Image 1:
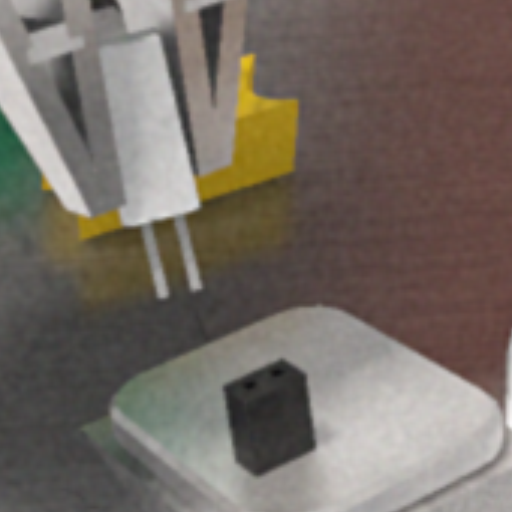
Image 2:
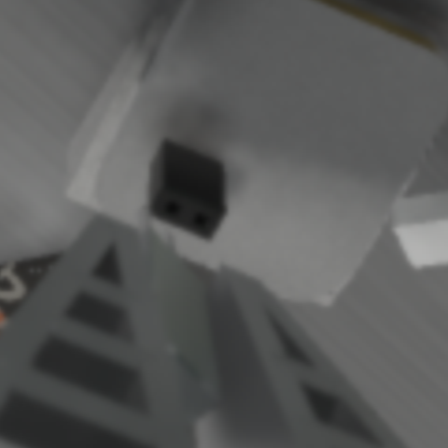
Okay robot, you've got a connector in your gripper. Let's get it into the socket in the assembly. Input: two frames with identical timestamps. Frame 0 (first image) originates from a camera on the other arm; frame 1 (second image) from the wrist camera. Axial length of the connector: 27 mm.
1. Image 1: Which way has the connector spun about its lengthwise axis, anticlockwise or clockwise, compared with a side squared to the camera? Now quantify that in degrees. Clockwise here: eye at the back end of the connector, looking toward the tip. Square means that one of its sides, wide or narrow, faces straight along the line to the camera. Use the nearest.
Can't tell exactly from this view: probably between 22 degrees clockwise and 11 degrees anticlockwise. A closer look or another angle would help.
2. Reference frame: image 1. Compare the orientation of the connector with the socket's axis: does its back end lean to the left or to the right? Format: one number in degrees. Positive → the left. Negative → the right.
4
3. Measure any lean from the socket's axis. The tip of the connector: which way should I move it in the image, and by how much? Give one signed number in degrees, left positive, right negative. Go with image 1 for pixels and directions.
4°
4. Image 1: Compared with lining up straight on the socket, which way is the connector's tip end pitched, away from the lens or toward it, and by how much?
Toward the lens, 8°
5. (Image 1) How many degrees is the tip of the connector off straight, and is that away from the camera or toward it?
8°, toward the camera
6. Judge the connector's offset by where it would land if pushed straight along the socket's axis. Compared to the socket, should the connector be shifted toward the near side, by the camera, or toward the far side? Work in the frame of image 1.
Toward the near side, 1.3 mm.
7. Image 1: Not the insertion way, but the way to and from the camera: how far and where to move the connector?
1.3 mm closer to the camera
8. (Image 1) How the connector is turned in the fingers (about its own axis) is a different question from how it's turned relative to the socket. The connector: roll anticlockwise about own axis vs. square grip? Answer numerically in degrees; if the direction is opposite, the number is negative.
-25
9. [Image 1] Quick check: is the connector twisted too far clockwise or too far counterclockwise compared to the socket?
clockwise
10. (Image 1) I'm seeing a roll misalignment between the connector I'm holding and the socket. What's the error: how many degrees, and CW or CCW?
25° CW
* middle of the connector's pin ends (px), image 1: x=180, y=292
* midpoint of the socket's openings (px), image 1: x=264, y=377
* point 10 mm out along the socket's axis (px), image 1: x=251, y=295
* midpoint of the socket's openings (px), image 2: x=187, y=215
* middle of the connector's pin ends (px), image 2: x=154, y=223
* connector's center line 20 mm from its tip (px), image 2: x=165, y=334
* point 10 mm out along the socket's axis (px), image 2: x=187, y=272
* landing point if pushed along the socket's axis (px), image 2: x=156, y=162
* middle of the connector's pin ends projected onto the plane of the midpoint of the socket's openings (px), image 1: x=195, y=381
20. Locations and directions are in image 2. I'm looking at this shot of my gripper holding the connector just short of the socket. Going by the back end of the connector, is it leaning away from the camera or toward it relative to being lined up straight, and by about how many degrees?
Toward the camera, 8°
